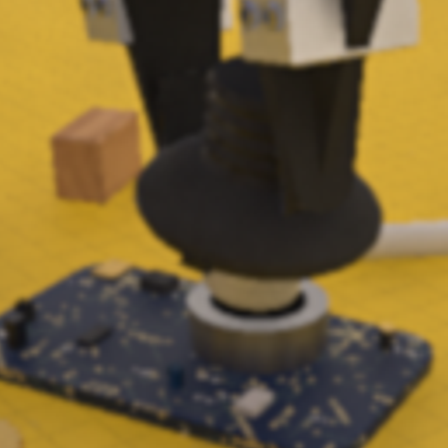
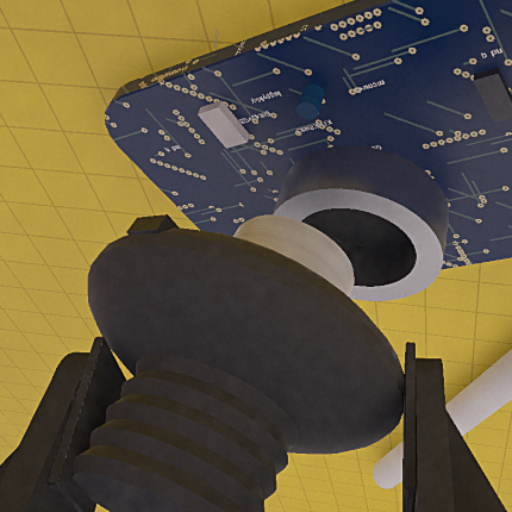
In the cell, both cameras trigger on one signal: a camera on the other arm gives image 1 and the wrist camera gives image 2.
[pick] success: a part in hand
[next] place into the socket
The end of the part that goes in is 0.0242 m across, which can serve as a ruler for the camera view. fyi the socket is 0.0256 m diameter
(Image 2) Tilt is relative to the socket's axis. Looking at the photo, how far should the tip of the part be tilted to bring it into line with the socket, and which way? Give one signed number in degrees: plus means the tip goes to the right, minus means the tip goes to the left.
-10°
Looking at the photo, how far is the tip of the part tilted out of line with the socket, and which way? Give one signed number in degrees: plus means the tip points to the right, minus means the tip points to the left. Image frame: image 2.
10°
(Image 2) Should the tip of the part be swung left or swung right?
It should be swung left.
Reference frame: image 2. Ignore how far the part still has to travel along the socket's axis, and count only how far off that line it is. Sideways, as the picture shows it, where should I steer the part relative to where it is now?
Further right
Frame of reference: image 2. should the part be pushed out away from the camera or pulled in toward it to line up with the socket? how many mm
pushed out away from the camera, 6 mm
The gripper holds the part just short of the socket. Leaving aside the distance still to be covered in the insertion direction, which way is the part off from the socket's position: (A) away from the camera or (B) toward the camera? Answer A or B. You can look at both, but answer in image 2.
B
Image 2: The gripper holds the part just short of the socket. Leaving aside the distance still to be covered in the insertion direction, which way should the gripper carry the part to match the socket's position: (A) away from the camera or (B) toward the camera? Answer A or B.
A
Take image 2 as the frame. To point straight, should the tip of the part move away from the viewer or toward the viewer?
away
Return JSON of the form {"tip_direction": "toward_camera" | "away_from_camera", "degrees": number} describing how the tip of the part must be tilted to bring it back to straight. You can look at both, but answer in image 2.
{"tip_direction": "away_from_camera", "degrees": 3}
